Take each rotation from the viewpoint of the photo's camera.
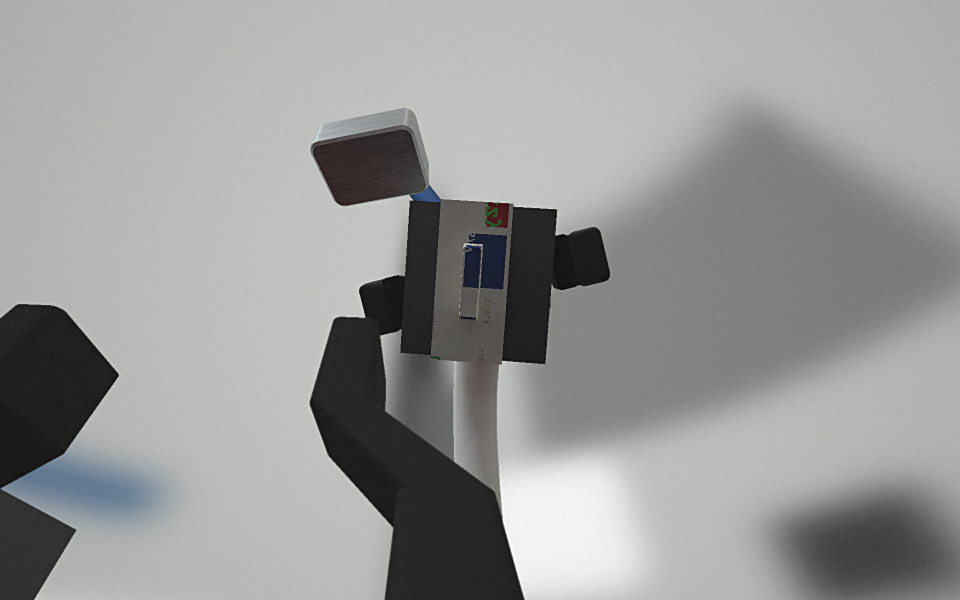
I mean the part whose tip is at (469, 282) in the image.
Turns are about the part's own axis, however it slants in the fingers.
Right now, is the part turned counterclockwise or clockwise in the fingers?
Clockwise
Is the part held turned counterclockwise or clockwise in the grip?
Clockwise
